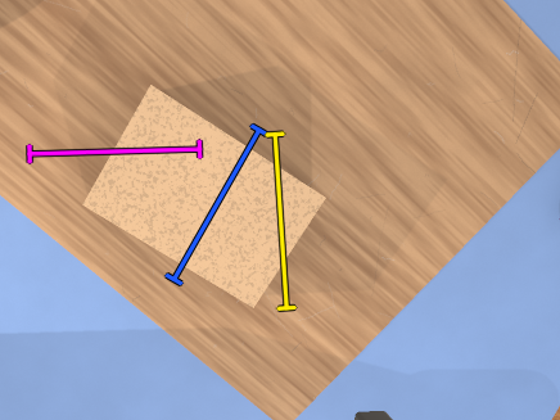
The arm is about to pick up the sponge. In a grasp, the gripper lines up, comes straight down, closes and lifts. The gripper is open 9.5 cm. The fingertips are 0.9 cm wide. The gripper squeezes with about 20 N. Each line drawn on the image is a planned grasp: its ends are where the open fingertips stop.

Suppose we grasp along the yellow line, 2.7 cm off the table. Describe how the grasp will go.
It slips out as the fingers close.
